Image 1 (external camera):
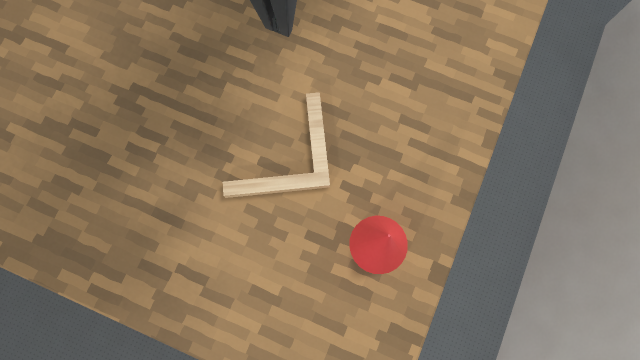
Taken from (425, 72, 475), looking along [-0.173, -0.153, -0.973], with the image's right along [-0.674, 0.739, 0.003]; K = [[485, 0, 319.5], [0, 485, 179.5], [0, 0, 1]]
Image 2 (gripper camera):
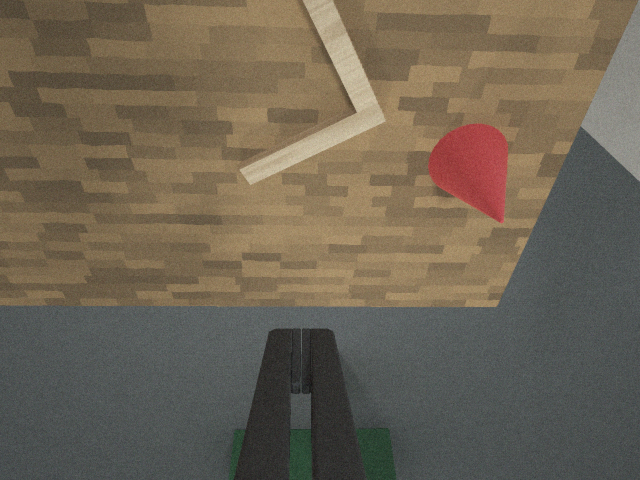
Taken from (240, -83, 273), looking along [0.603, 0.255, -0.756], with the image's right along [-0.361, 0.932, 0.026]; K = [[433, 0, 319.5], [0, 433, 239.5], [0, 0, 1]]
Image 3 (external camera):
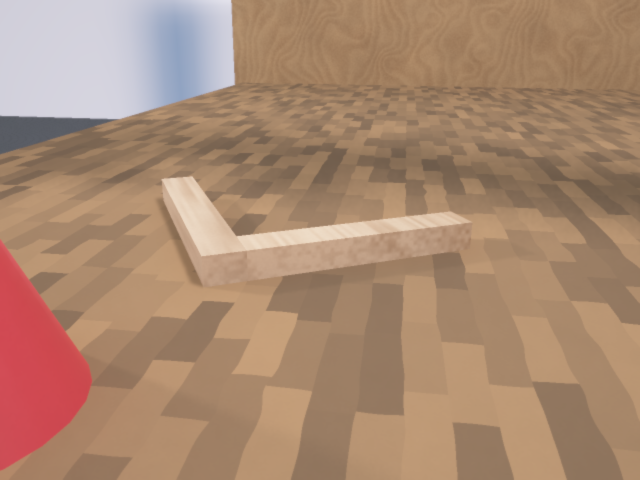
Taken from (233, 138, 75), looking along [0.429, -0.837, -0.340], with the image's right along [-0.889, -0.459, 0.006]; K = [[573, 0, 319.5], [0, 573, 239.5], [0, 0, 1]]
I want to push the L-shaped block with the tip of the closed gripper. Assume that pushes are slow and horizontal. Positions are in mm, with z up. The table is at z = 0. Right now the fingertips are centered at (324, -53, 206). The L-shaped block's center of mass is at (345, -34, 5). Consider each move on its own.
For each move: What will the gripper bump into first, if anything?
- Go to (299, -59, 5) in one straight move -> The L-shaped block
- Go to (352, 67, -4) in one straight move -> The cone
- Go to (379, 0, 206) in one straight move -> Nothing
